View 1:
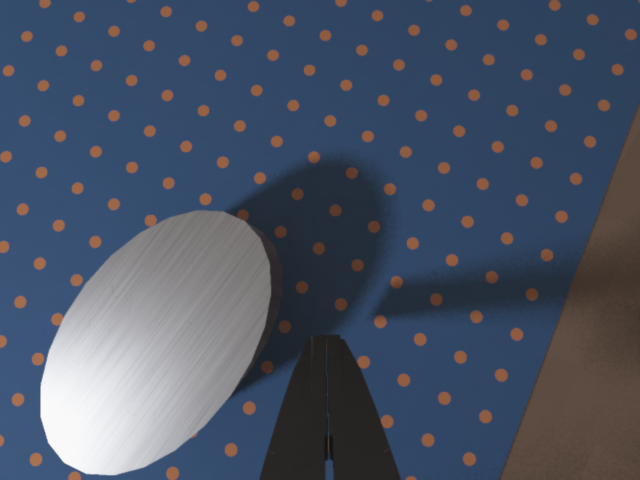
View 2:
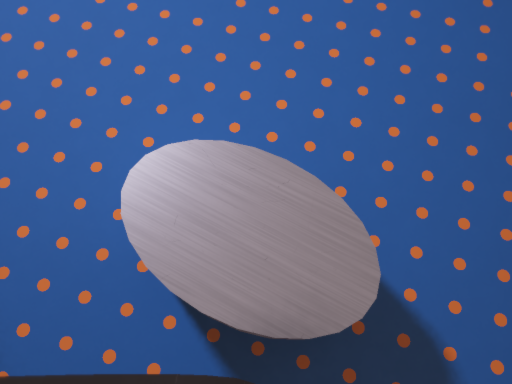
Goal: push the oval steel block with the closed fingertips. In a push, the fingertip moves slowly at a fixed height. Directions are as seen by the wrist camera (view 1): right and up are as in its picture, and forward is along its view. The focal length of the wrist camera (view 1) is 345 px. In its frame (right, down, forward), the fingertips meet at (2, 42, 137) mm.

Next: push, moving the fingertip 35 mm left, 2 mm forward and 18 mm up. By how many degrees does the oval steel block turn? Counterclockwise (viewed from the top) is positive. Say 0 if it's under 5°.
15

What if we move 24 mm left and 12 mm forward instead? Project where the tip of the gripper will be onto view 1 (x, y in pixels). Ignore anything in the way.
(270, 337)
